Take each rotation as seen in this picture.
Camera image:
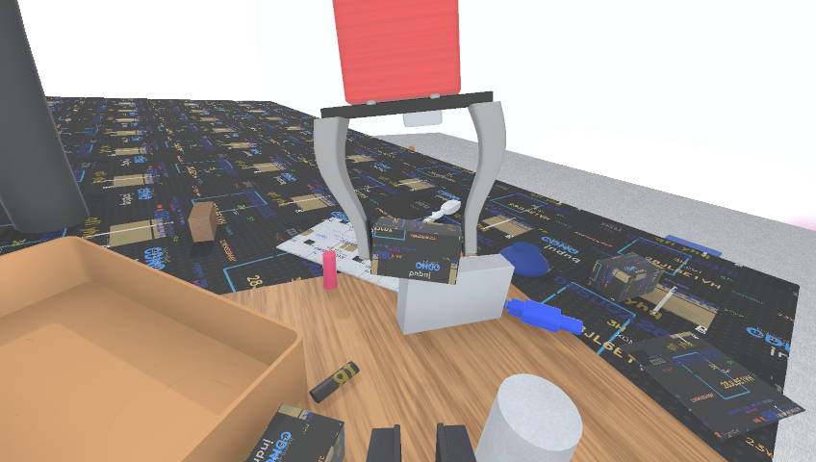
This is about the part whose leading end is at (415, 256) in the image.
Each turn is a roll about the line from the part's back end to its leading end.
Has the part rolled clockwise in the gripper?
Yes

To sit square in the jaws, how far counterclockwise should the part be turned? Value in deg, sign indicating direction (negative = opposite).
10.3

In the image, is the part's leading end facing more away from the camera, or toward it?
Toward
